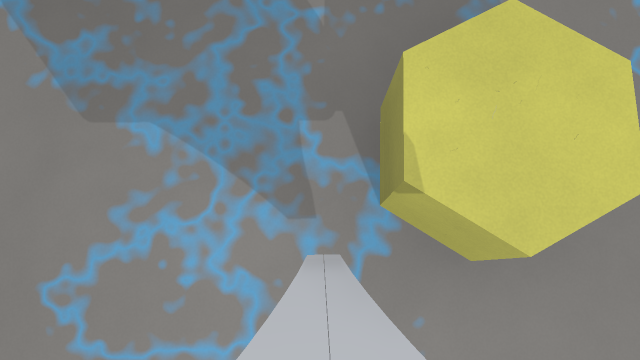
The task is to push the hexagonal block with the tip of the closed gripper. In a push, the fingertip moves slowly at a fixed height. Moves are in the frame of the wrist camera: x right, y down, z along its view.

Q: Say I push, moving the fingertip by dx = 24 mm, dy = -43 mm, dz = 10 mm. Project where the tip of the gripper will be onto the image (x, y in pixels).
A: (394, 127)

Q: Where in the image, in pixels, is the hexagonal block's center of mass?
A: (490, 141)

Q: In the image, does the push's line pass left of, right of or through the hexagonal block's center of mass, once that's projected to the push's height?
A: Left of it

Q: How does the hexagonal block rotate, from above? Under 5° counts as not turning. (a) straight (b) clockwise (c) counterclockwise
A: b

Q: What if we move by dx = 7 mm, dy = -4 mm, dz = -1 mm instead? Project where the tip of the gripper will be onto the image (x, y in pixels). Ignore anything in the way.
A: (346, 249)
